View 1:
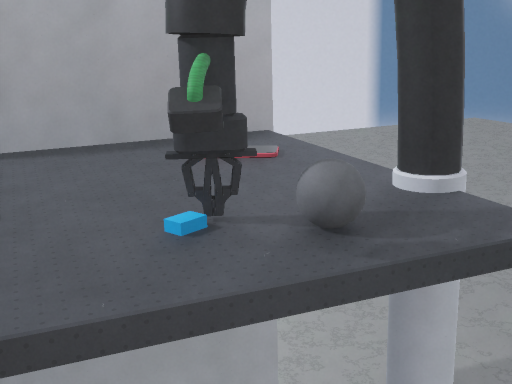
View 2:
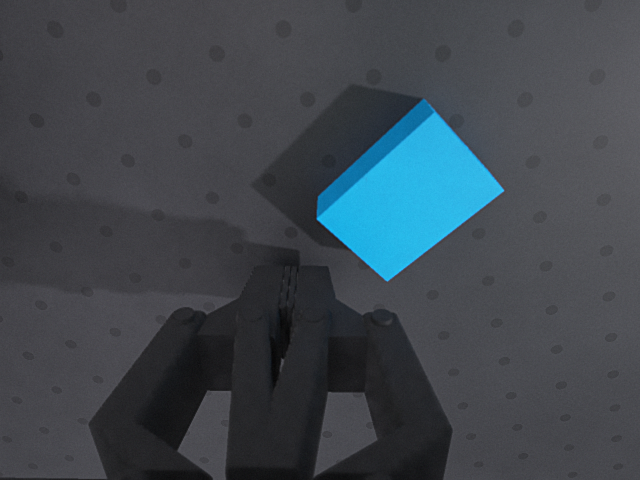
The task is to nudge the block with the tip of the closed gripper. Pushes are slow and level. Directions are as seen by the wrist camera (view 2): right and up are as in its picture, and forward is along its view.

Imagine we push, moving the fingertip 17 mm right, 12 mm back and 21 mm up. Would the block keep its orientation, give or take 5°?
No
